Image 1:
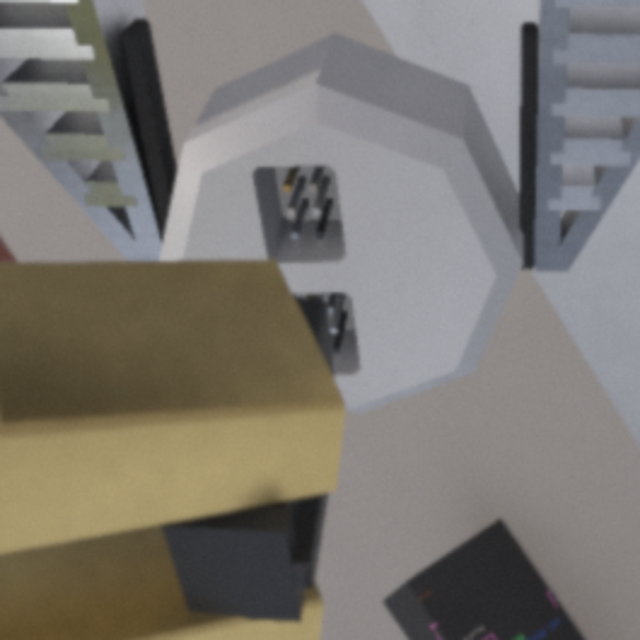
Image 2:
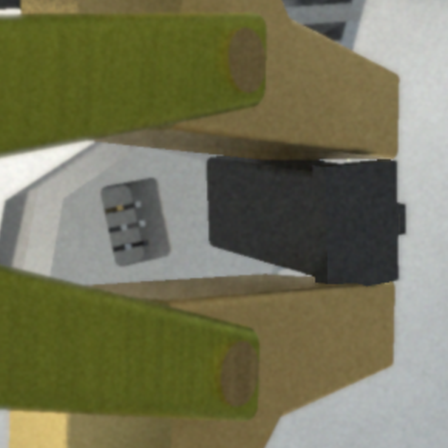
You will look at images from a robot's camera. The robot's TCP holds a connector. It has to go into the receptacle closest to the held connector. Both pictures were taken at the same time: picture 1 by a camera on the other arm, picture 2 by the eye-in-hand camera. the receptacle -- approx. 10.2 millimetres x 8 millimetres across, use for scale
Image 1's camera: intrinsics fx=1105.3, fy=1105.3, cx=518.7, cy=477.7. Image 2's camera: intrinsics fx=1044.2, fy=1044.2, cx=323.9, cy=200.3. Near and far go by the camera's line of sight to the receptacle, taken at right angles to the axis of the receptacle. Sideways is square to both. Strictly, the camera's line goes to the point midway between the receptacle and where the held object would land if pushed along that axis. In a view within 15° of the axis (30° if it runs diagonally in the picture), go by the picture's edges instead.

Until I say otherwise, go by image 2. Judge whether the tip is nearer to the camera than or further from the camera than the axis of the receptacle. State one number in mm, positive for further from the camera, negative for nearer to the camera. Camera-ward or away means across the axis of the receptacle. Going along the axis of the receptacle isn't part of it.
+2
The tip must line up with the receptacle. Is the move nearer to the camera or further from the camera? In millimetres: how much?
Nearer, 2 mm
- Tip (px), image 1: (285, 338)
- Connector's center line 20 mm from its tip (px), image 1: (243, 537)
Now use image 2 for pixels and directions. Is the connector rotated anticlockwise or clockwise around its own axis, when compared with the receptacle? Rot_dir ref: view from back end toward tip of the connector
Clockwise
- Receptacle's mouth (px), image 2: (137, 221)
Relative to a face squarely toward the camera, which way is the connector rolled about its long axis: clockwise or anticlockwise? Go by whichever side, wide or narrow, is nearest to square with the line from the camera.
Anticlockwise
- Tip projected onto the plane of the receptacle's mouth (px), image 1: (323, 214)
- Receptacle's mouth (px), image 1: (300, 215)
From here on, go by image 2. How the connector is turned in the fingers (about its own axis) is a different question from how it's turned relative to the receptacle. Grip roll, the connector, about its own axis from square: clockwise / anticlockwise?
Anticlockwise
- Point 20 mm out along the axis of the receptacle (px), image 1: (263, 325)
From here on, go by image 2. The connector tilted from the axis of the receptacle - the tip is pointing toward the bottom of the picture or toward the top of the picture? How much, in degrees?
Up, 12°
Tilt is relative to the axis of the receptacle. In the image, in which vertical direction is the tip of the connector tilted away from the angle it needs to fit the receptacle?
Up
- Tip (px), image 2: (236, 199)
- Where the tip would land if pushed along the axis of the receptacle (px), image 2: (153, 217)
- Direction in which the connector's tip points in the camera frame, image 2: [-0.56, -0.10, 0.82]
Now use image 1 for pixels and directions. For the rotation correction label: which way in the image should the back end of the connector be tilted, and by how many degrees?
Left, 4°
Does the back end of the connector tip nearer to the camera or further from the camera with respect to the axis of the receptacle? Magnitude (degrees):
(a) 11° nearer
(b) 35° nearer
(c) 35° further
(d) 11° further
d
